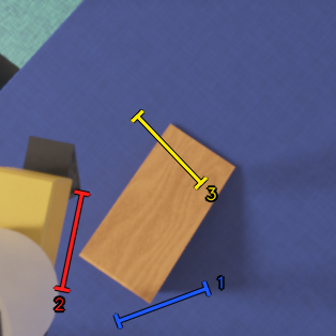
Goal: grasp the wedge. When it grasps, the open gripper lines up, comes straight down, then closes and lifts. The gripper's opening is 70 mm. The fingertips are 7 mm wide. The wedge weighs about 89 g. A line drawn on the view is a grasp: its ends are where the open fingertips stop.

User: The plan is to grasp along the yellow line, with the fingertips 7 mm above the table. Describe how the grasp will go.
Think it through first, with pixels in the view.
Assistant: Open fingertips: (137, 116) and (201, 182)
Way in: a finger hits the wedge at (202, 190).
Answer: A finger hits the wedge on the way in.
